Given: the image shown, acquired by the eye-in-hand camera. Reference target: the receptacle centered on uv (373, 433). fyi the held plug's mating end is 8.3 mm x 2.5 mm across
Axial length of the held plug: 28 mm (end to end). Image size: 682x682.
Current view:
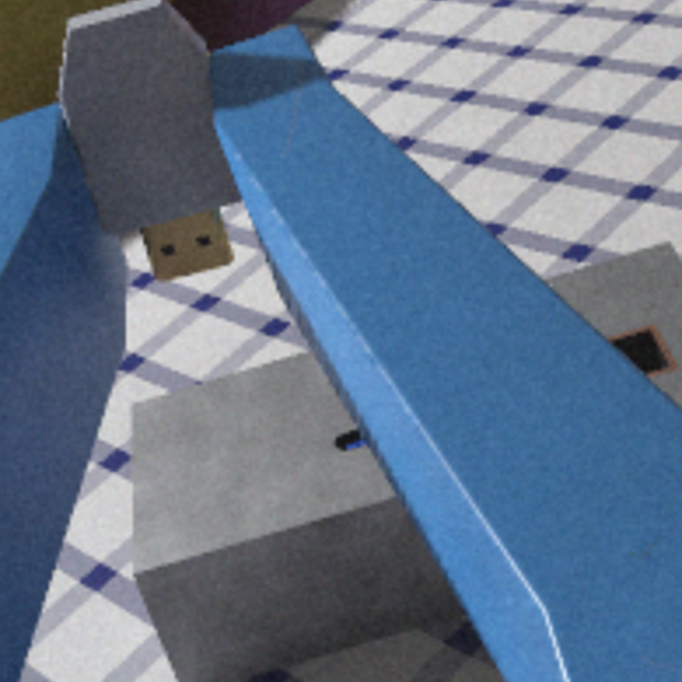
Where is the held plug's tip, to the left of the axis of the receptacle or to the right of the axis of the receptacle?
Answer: Left
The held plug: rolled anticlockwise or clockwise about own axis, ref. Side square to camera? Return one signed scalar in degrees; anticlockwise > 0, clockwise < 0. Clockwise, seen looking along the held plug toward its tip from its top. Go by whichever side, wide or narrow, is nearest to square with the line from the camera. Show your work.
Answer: Across its tip, its midline runs from [155, 279] to [234, 259]
Square to the camera, that would run from [156, 282] to [234, 257]
So it's rolled about 7° clockwise
So: -7
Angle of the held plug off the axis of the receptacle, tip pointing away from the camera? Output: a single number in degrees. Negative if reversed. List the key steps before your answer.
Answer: Tip at [195, 269]
20 mm back along its center line: [138, 88]
If it were straight, that would be at [129, 96]
The difference has a component of 5.0 px further from the camera
At about 4.06 px/mm, that's 5.0 / 4.06 = 1.2 mm
Its top leans asin(1.2 / 20) = 3° that way, so its tip points nearer to the camera
So: -3
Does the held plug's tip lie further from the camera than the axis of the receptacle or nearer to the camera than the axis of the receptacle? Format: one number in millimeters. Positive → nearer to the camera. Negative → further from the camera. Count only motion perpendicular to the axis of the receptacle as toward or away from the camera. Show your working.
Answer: Tip at [195, 269], receptacle at [373, 433]
Gap along the axis ≈ 31.4 mm
Pushed straight in, it lands at [290, 519]
Its miss has a component of 52.0 px nearer to the camera
Scale that way ≈ 5.89 px/mm
Offset = 52.0 / 5.89 = 8.8 mm
So: 8.8
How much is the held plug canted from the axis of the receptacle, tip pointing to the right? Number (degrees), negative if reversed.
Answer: -3
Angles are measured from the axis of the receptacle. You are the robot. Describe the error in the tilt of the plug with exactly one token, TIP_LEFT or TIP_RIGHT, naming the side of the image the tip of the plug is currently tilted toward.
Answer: TIP_LEFT
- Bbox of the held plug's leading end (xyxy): [155, 255, 234, 283]
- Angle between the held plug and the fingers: 94°
